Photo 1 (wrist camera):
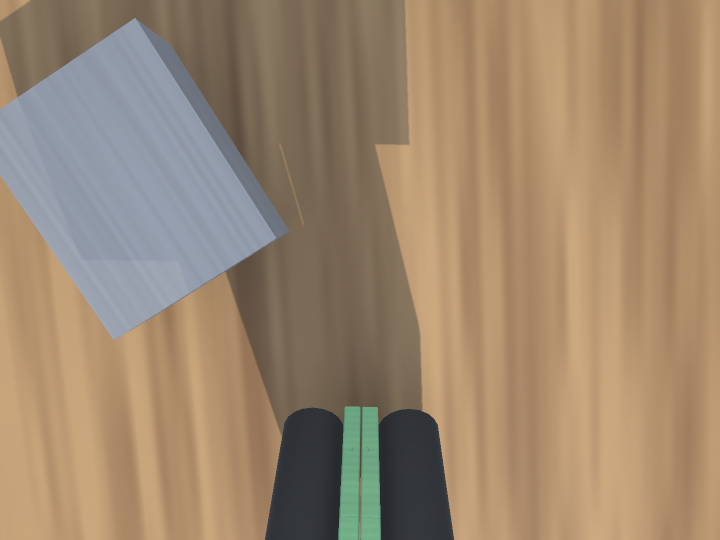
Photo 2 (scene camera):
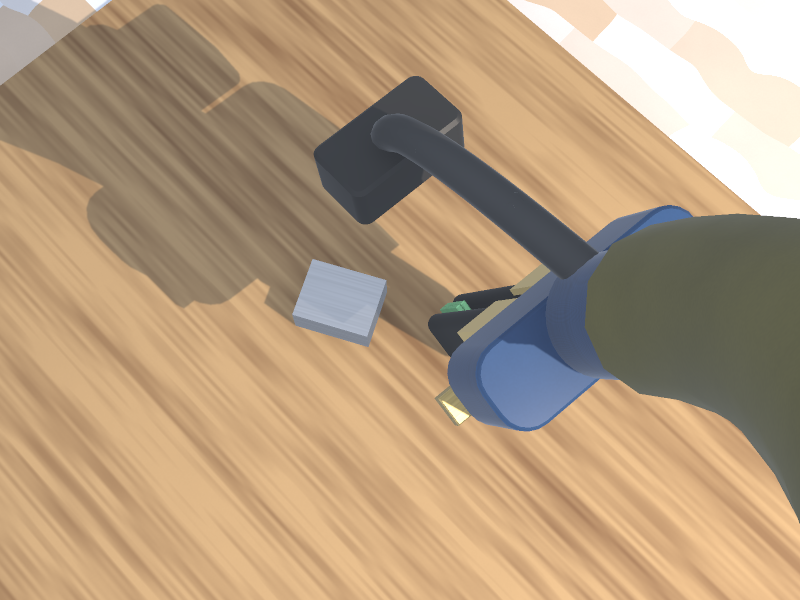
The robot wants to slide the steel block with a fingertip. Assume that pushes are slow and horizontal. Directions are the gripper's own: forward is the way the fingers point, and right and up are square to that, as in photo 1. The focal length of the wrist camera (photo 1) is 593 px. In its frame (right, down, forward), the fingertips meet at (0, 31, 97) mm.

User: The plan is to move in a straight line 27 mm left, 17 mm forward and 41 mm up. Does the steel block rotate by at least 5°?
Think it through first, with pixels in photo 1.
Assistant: The push goes from (360, 459) to (190, 180).
In photo 1, it goes mostly up.
The center of mass is at (144, 185).
The push's line passes right of the center of mass.
Pushing up, right of the center of mass, turns it counterclockwise.
Answer: Yes.
